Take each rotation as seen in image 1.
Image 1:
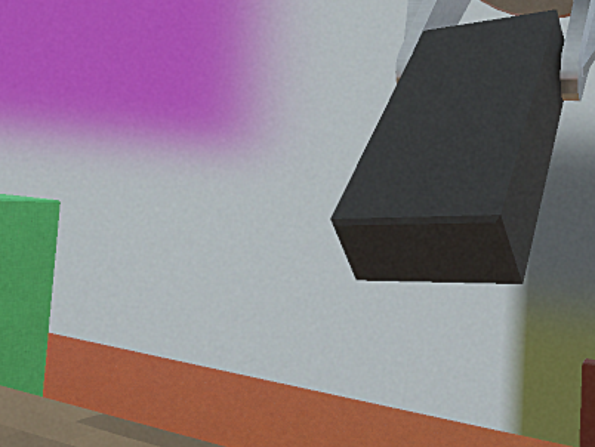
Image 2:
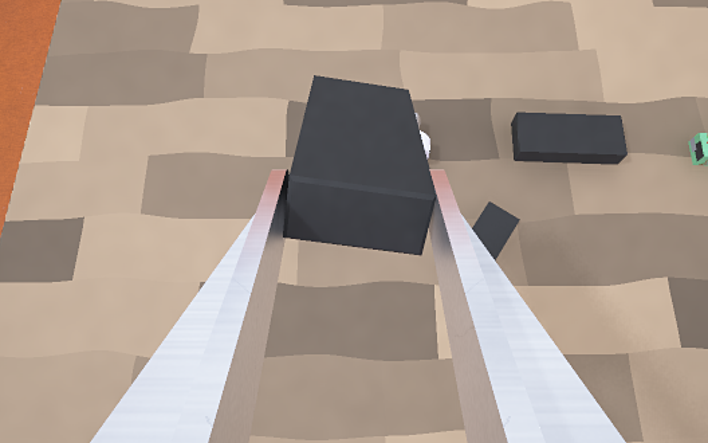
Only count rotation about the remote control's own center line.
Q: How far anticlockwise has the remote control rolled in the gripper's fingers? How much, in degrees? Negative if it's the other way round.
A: +9
